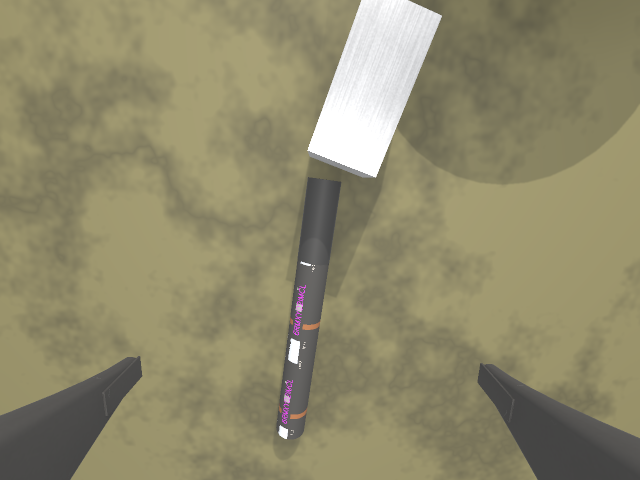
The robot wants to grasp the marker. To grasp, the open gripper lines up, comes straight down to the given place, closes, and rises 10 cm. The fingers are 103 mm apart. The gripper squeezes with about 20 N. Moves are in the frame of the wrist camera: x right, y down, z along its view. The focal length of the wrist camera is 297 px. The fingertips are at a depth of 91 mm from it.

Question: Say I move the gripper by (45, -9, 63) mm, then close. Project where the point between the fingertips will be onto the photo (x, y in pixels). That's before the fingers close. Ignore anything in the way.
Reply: (402, 299)

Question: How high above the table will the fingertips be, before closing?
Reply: 9 mm

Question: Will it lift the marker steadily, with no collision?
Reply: No
